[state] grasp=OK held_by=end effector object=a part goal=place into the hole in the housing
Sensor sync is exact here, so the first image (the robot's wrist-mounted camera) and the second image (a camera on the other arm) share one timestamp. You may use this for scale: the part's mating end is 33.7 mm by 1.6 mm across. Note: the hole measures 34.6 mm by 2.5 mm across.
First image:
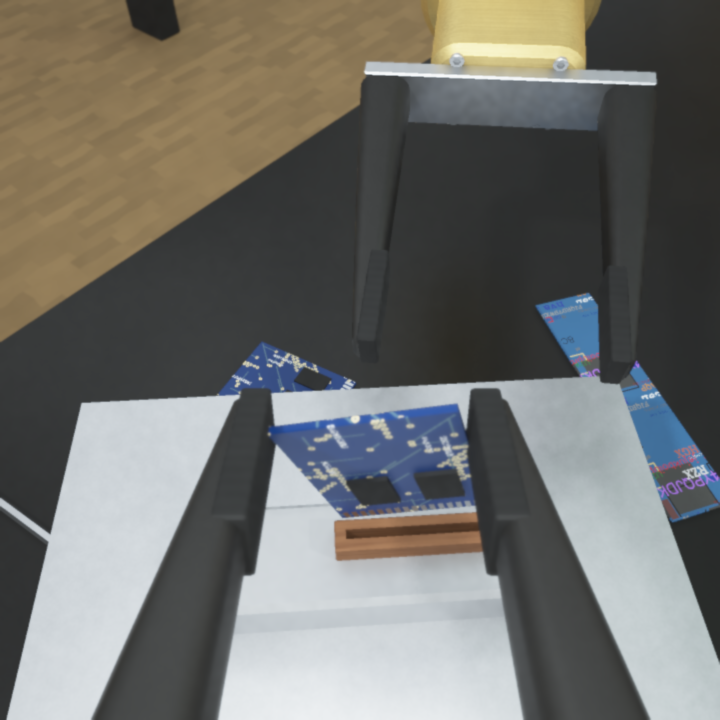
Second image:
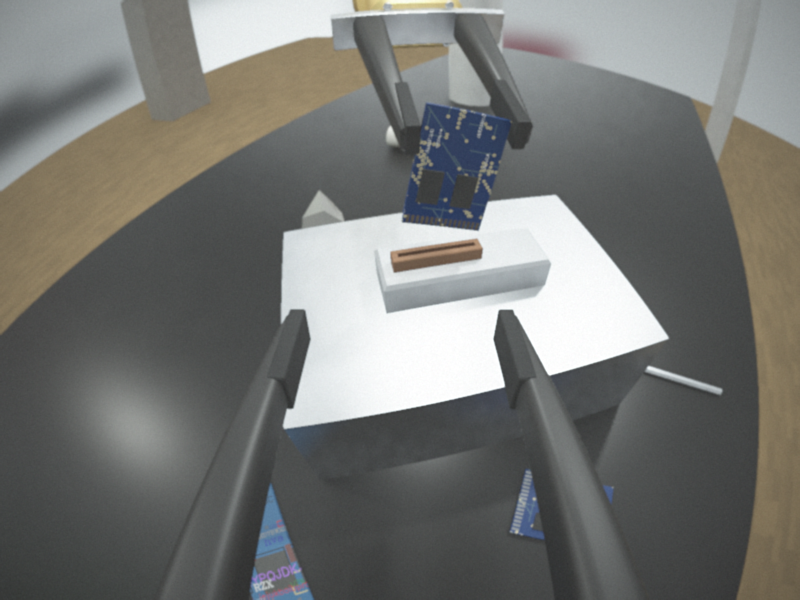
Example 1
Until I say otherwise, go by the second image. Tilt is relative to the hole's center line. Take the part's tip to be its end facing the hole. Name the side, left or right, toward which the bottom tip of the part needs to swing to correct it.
right
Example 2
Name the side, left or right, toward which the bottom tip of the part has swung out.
left
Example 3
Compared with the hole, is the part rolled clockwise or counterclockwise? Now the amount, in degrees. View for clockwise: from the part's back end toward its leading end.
4° clockwise
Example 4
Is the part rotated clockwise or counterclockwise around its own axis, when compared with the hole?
clockwise
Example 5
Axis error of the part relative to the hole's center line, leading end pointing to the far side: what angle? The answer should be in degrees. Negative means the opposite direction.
-11
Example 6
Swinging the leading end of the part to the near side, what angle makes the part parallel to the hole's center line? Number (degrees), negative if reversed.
-11
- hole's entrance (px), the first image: (416,530)
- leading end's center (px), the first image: (413,508)
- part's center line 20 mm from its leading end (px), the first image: (395,478)
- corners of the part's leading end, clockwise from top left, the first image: (342,511), (486,498), (486,504), (342,518)
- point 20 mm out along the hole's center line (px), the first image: (421,491)
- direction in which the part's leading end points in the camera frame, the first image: [0.24, 0.49, 0.84]
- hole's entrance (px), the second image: (437,249)
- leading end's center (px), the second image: (441,226)
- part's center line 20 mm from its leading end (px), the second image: (452,181)
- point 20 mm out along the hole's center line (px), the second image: (438,210)
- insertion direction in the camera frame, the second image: [0.04, 0.69, 0.72]
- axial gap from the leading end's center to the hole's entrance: 12 mm
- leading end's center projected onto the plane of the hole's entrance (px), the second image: (440,248)
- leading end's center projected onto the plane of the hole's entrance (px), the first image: (410,530)
